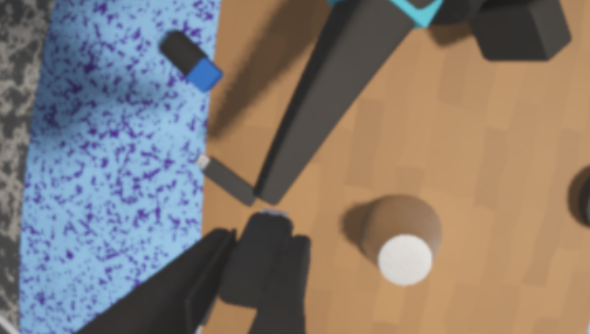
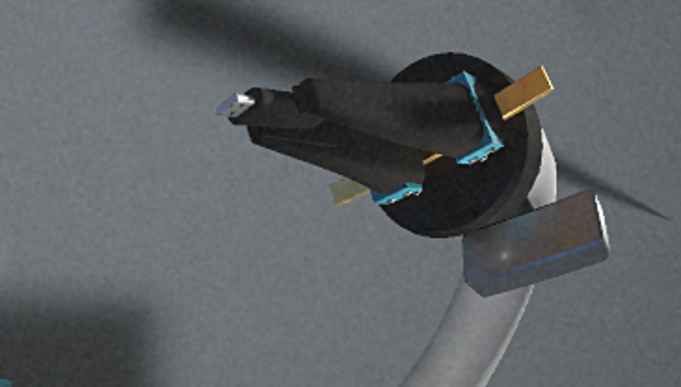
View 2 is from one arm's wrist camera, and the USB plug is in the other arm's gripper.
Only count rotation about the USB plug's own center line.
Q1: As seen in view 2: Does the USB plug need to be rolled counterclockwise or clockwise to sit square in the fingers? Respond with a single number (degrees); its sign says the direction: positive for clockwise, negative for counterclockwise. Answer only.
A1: 6
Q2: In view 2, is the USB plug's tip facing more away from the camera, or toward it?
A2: Toward
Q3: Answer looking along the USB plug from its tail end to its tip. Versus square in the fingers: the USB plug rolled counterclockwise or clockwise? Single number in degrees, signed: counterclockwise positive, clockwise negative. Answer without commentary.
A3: -6
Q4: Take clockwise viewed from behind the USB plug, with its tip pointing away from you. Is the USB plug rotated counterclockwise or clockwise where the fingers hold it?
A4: Clockwise
